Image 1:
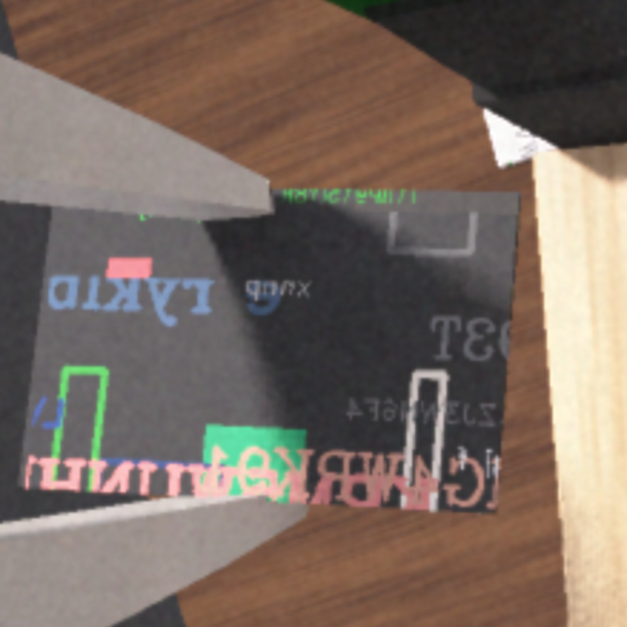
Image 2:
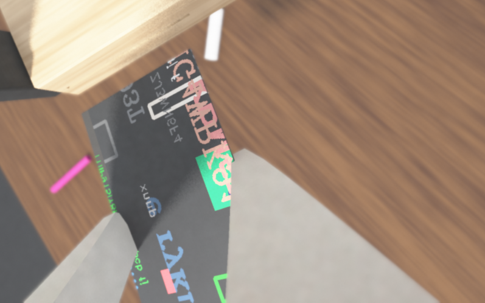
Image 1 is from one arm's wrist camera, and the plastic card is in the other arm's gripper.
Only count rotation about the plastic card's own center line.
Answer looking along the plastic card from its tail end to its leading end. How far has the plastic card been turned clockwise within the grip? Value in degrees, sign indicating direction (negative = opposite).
-13
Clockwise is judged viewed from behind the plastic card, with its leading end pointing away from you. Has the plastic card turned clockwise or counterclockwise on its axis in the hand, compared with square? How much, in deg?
counterclockwise, 13 degrees
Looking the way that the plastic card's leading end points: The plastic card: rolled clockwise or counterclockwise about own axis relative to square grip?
counterclockwise
